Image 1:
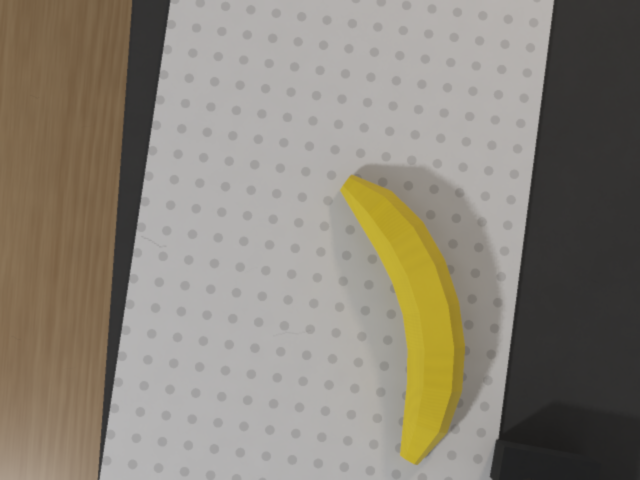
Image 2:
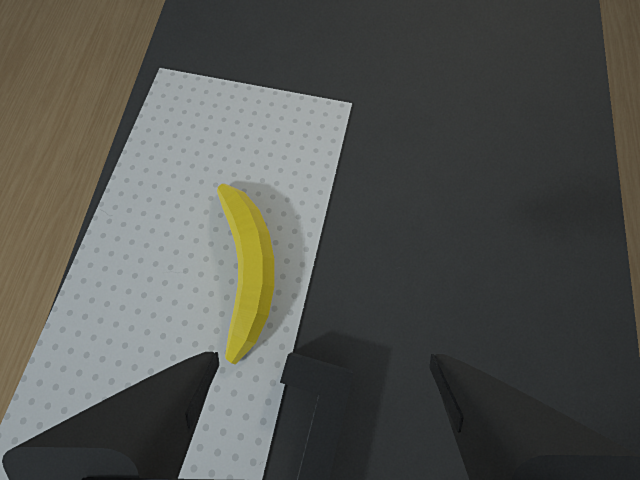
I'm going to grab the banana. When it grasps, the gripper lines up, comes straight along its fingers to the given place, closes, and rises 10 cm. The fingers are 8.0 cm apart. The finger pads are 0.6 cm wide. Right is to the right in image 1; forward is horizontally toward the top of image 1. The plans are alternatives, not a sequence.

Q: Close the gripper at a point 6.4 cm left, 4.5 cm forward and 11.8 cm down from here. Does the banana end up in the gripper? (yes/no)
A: no

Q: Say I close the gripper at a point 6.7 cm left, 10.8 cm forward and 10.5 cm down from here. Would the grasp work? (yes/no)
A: no

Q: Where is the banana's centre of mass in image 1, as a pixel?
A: (418, 311)

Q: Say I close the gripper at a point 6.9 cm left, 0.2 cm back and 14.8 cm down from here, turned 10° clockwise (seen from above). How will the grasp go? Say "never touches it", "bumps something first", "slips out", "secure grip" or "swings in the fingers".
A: bumps something first

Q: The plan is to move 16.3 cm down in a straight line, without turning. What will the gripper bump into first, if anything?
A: The table
